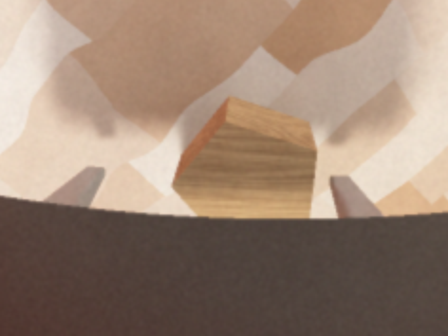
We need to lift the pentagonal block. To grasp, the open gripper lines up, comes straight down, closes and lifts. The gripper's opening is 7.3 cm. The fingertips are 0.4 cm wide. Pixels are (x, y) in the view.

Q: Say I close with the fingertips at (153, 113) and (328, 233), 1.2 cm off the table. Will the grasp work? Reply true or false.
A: true
